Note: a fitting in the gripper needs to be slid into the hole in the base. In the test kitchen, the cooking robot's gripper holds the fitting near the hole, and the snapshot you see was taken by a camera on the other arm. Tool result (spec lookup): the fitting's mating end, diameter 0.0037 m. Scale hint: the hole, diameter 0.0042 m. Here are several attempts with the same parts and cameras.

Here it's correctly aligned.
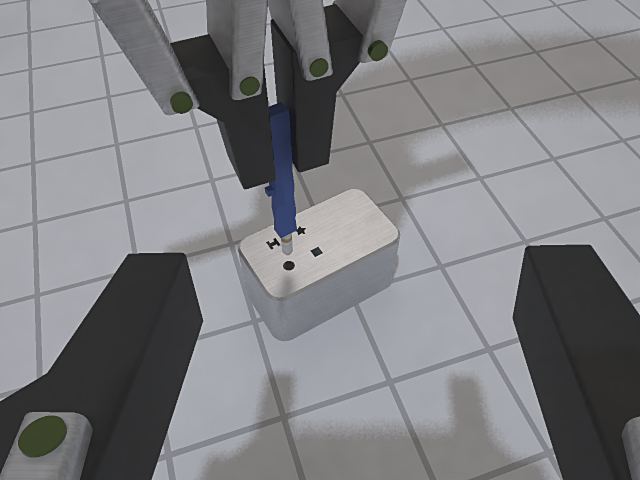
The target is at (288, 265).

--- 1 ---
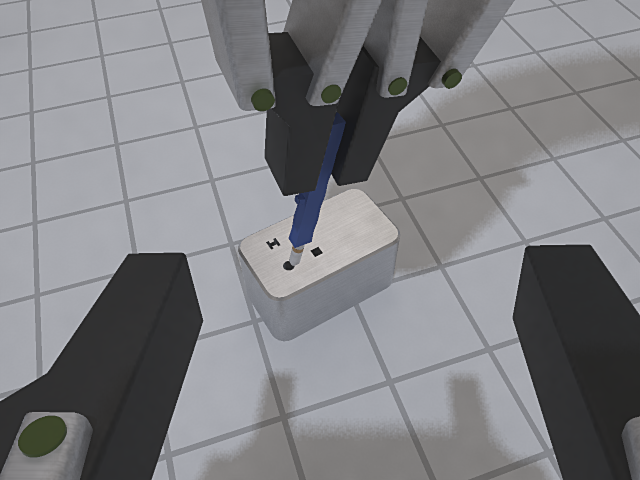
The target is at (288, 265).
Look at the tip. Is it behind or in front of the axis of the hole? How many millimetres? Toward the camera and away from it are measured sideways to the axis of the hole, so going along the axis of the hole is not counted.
In front, 6.1 mm

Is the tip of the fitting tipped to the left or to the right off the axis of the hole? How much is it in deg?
Left, 11°

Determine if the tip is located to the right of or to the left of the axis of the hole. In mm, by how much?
Right, 1.7 mm

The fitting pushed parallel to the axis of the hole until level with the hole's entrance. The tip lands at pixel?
(295, 279)

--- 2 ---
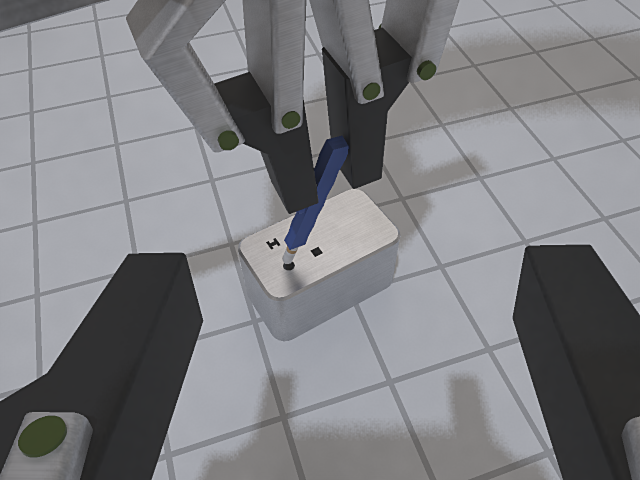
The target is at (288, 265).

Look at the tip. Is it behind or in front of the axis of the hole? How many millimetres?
Behind, 1.4 mm

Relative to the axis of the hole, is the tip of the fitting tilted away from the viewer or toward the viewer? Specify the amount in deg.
Away, 5°

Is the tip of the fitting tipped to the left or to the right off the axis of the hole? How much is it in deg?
Left, 16°

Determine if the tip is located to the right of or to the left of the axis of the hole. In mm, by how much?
Left, 0.8 mm

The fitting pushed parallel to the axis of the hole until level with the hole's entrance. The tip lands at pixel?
(286, 262)

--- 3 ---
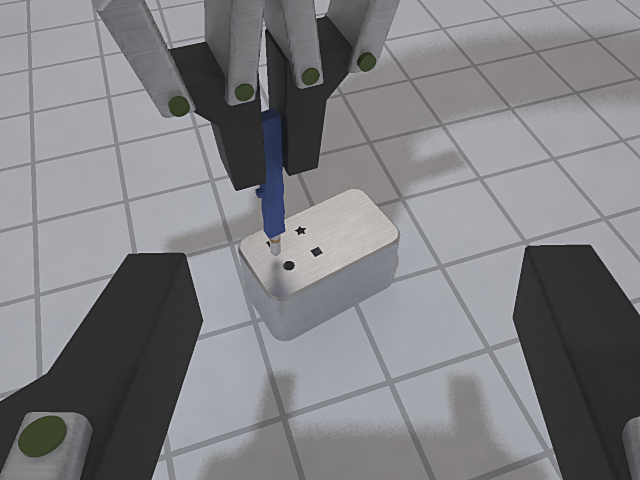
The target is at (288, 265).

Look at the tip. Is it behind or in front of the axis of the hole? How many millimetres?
Behind, 3.9 mm

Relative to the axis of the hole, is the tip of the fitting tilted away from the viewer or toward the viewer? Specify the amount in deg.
0°

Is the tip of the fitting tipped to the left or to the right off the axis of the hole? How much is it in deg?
Left, 2°

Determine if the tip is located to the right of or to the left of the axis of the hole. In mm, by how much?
Left, 4.1 mm

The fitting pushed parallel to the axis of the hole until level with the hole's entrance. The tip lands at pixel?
(276, 257)

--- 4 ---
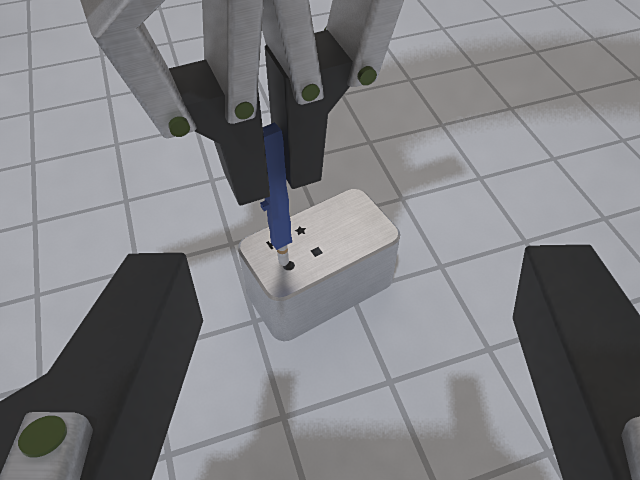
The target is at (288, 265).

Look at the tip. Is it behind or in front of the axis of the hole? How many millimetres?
Behind, 0.9 mm

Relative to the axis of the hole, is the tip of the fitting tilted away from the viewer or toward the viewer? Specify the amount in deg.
0°

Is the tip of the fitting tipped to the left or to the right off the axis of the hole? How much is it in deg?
0°

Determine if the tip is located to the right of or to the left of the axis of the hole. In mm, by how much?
Left, 1.6 mm

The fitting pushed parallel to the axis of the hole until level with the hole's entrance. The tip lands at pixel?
(284, 264)

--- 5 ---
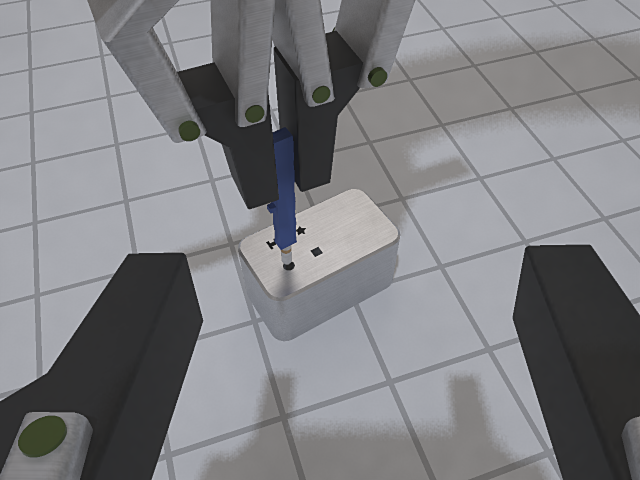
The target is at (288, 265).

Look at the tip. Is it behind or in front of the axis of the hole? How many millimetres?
Behind, 1.0 mm

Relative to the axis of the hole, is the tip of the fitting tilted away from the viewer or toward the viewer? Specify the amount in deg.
Away, 3°

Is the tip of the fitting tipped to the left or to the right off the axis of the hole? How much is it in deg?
Left, 1°

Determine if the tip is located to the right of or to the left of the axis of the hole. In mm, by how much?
Left, 0.6 mm

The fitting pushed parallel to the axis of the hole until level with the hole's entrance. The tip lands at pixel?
(287, 263)

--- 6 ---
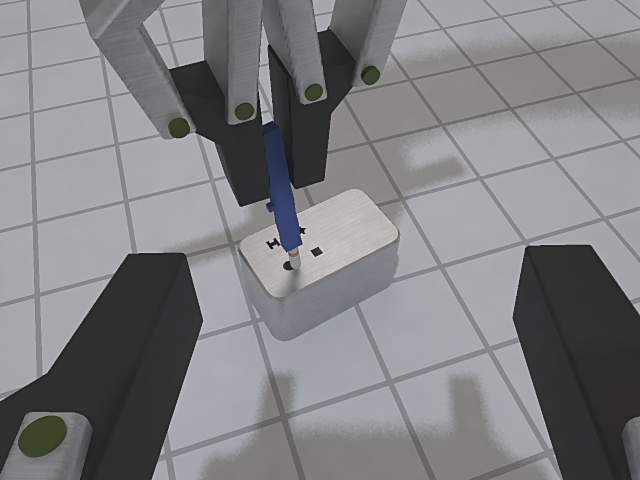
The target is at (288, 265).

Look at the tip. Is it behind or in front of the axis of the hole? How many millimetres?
In front, 1.5 mm

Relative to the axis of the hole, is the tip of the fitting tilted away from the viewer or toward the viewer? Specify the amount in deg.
Toward, 2°

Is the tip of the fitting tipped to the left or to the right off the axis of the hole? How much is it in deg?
Right, 5°

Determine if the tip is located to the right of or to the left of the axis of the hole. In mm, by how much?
Right, 2.6 mm

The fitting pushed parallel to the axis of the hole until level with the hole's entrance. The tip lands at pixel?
(296, 268)

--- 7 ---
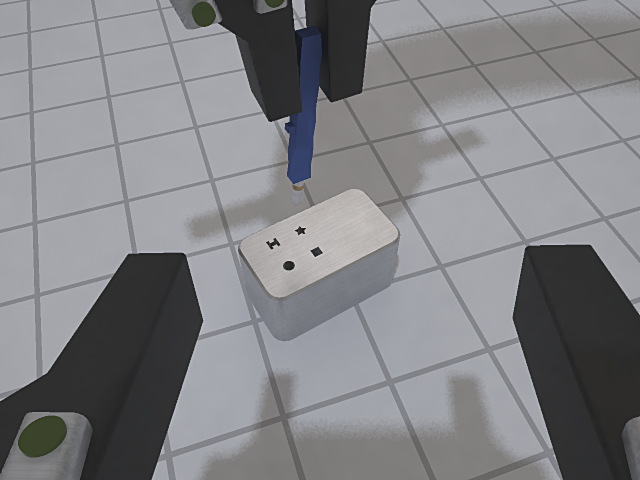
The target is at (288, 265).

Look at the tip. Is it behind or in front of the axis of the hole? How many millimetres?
Behind, 7.6 mm

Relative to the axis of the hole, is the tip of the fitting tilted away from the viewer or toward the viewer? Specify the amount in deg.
Toward, 1°

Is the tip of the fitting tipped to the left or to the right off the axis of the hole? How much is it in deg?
Left, 5°

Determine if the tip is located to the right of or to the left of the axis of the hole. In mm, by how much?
Right, 4.2 mm

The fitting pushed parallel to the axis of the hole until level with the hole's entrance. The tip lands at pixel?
(299, 247)
